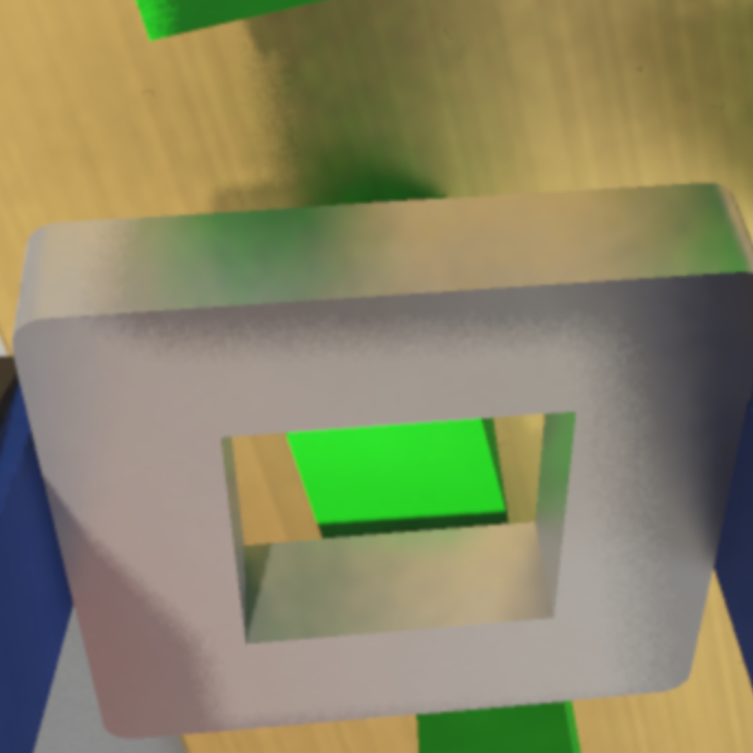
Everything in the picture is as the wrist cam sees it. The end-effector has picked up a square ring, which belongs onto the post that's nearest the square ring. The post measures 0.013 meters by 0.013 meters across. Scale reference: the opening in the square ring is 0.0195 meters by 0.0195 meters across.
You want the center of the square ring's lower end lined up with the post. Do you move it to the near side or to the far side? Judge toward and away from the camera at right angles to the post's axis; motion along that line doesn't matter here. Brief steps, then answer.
Leading end at [389, 437], post at [400, 481]
Gap along the axis ≈ 5.7 mm
Pushed straight on, it lands at [386, 382]
Its miss has a component of 99.5 px to the near side
Scale that way ≈ 11.82 px/mm
Offset = 99.5 / 11.82 = 8.4 mm
Final answer: far side

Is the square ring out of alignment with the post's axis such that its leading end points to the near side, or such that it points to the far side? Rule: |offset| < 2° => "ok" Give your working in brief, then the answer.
If it were straight, the square ring would be seen about 38° from end-on
It's seen about 49° from end-on
Its tail end leans 49 - 38 = 11° to the far side, so its leading end points to the near side
Final answer: near side

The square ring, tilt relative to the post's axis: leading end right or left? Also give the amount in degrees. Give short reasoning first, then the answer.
Leading end at [389, 437]
10 mm back along its center line: [404, 570]
If it were straight, that would be at [395, 548]
The difference has a component of 8.3 px right
At about 17.53 px/mm, that's 8.3 / 17.53 = 0.5 mm
Its tail end leans asin(0.5 / 10) = 3° that way, so its leading end points left
Final answer: 3° left

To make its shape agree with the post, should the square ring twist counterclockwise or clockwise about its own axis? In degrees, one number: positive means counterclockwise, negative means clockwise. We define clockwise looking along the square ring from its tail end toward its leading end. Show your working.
Across its leading end, its midline runs from [73, 460] to [695, 414]
Matched to the post, that would run from [90, 503] to [696, 369]
So it's rolled about 12° clockwise
Final answer: 12

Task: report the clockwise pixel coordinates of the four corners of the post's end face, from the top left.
[283, 428], [472, 387], [510, 531], [332, 568]

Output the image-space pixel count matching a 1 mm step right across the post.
14.6

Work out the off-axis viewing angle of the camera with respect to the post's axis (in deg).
40

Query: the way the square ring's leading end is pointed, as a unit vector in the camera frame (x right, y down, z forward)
[-0.10, -0.63, 0.77]

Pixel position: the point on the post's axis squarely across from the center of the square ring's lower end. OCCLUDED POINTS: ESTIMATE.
[403, 538]
